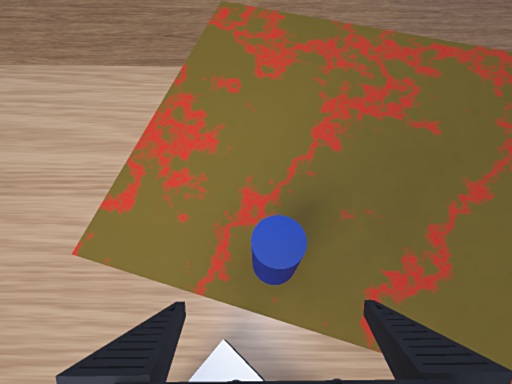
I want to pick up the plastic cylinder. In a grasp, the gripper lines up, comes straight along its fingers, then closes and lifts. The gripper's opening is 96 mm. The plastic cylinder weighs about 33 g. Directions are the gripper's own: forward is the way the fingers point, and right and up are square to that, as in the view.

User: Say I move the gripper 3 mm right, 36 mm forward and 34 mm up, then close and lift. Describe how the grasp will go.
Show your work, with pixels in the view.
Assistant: Open fingertips: (199, 226) and (351, 225)
Their height above the table: 31 mm
Way in: clear.
The fingers overlap it by 27 mm from their tips.
Width at the pads: 30 mm
Once gripped, the pads press on it head-on.
Weight: about 33 g
Center of mass: (276, 253)
The pads can hold that.
Answer: It's held firmly, and lifts cleanly.

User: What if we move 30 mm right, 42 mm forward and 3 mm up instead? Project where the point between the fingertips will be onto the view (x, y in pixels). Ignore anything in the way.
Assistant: (314, 266)

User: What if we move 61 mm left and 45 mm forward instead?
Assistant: (181, 269)
